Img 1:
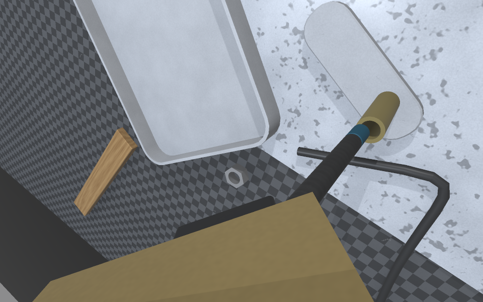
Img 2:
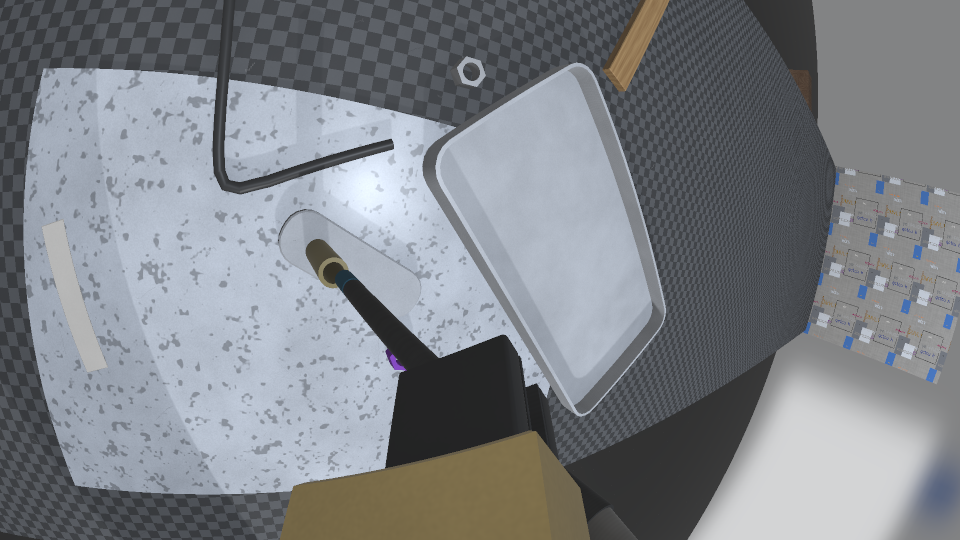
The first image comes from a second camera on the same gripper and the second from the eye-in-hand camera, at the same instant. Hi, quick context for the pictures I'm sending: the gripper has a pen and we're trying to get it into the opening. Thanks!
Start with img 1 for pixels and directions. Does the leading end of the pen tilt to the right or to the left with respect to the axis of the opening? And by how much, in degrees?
2° right

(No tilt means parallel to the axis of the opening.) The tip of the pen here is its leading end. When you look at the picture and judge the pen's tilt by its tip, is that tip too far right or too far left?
The tip is too far right.

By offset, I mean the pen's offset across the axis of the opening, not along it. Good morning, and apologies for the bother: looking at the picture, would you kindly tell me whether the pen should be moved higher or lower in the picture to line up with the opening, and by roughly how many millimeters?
Lower, by 1.2 mm

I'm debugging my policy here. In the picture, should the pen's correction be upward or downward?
Downward

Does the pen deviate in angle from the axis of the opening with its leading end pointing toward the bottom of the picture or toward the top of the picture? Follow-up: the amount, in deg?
2° down

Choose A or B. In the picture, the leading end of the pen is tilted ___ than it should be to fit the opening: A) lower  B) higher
A
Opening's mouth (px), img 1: (369, 130)
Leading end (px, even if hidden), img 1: (361, 131)
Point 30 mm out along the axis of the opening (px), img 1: (351, 158)
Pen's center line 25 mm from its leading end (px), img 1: (343, 153)
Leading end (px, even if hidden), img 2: (343, 278)
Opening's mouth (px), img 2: (333, 273)
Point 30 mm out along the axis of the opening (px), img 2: (351, 296)
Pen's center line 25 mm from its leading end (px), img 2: (362, 300)
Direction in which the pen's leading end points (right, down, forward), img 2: [-0.55, -0.27, 0.79]
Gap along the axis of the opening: 6.4 mm
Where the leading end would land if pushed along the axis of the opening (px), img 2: (340, 274)
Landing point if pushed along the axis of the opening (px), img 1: (364, 126)
